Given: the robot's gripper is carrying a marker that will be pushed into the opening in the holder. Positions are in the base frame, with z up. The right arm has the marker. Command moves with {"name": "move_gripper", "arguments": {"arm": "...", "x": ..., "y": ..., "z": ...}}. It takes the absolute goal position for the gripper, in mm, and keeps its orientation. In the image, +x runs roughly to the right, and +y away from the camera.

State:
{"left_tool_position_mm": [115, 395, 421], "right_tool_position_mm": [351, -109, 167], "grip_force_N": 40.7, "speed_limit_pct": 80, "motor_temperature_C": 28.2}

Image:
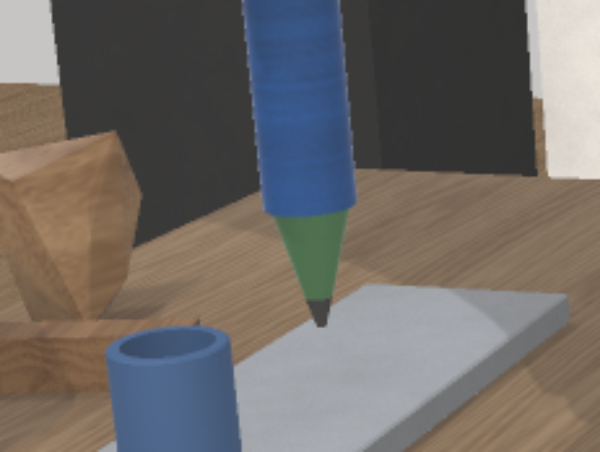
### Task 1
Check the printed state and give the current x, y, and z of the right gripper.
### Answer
[351, -109, 167]
